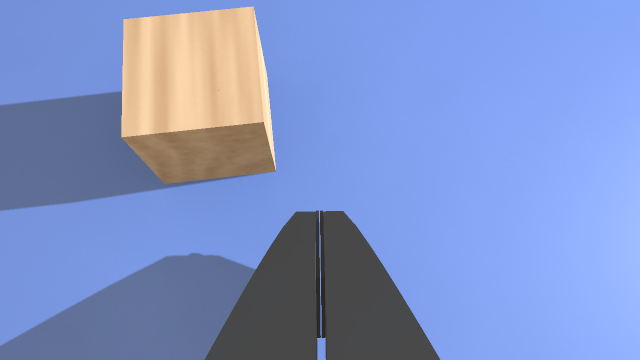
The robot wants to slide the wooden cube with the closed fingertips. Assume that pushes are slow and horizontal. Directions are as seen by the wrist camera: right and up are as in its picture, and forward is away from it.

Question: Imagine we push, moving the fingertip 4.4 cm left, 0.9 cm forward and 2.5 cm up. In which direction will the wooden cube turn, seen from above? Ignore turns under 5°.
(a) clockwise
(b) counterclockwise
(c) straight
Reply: a

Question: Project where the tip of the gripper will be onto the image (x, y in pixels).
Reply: (152, 140)

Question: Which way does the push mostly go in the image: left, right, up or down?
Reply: left

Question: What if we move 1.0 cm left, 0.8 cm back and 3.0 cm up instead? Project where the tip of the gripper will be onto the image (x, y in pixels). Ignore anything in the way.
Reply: (274, 111)
